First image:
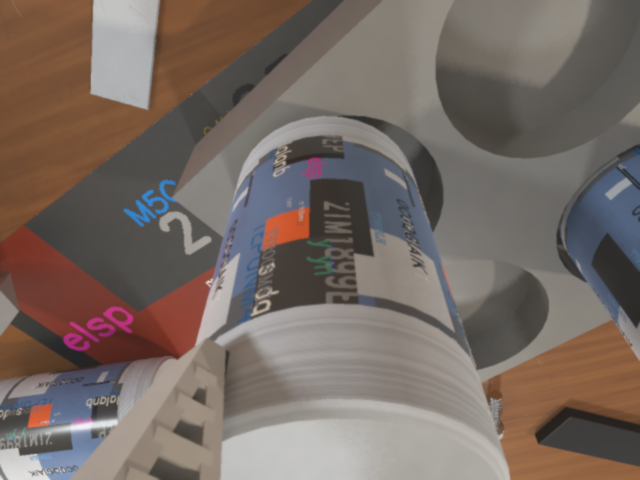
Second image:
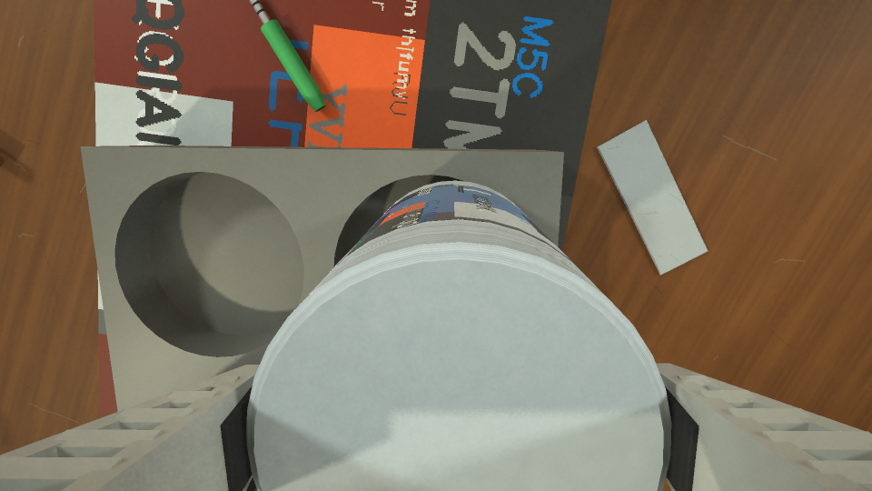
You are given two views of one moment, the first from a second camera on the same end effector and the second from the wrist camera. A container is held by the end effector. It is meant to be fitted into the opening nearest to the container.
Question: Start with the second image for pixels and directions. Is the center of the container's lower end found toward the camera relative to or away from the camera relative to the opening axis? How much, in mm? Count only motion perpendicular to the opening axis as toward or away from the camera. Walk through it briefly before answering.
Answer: The second image: leading end at [453, 267], opening at [430, 272]
The first image: leading end at [326, 197], opening at [346, 207]
Let g be the gap along the axis, d the offset away from the second image's camera, and s the offset to the right in the second image
s ≈ 8.7 mm
In the second image it looks -3.2 mm out along the axis: 0.27 g + 0.96 d - 0.09 s = -3.2
In the first image it looks -4.2 mm out along the axis: 0.55 g - 0.45 d - 0.71 s = -4.2
Solving: g = 1.2 mm, d = -2.9 mm
Final answer: 2.9 mm toward
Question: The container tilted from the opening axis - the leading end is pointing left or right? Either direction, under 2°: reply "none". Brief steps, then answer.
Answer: Leading end at [453, 267]
50 mm back along its center line: [454, 314]
If it were straight, that would be at [454, 314]
The difference has a component of 0.0 px left
At about 3.66 px/mm, that's 0.0 / 3.66 = 0.0 mm
Its back end leans asin(0.0 / 50) = 0° that way
Final answer: none
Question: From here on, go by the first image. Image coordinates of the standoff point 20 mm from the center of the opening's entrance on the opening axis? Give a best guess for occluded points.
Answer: [349, 238]
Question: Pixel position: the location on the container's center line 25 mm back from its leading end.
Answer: [327, 237]
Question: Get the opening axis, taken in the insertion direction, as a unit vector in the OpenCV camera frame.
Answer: [-0.01, -0.60, 0.80]
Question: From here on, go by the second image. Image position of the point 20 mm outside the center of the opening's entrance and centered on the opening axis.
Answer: [427, 288]
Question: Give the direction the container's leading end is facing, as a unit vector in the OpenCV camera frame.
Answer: [0.03, -0.21, 0.98]
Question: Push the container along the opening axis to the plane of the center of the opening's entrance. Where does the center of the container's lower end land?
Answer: [453, 267]
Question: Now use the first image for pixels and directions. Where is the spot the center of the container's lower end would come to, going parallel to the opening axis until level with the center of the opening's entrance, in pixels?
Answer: [326, 196]
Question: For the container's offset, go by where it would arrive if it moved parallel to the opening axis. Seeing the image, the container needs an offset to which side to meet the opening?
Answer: The right
